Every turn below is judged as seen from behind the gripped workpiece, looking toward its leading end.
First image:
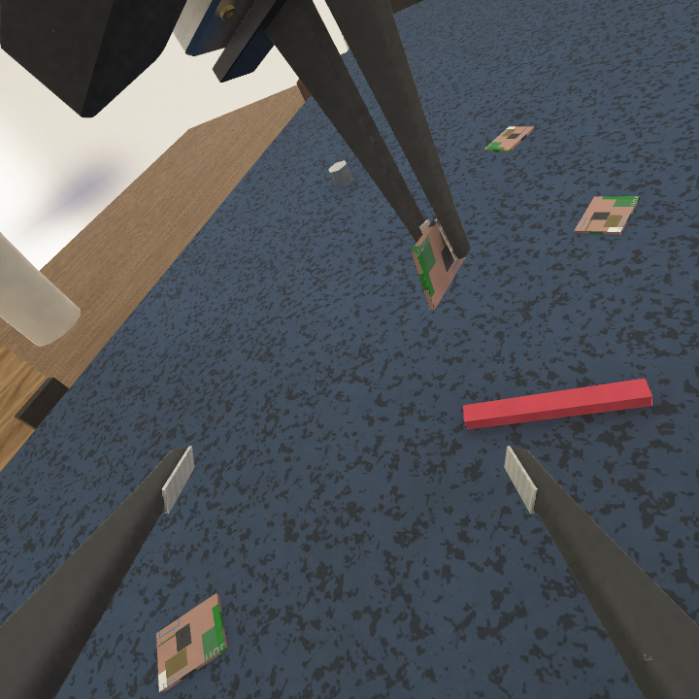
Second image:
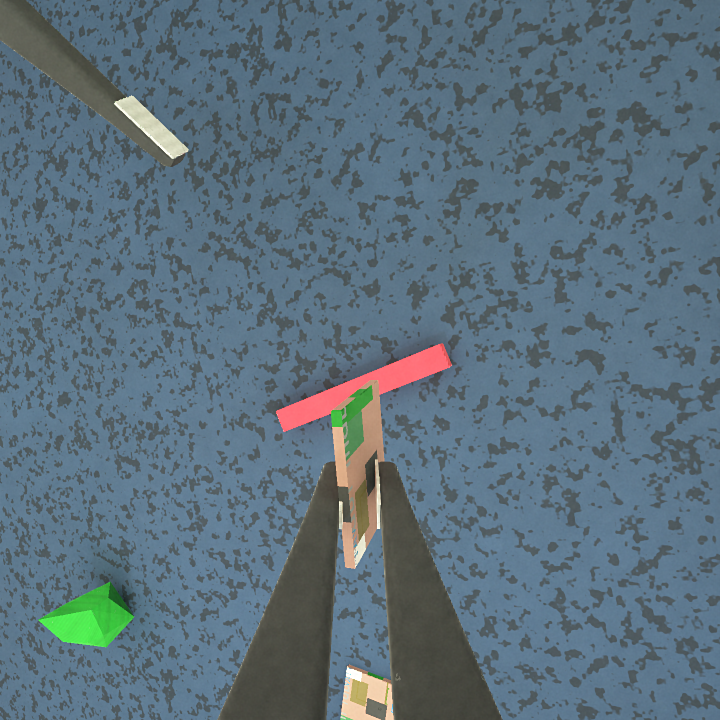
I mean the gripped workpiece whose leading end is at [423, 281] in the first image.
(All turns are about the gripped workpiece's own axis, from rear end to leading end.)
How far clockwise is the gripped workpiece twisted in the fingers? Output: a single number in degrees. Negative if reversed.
-18.6
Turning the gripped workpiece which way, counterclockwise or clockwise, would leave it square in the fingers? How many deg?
clockwise, 18.6°
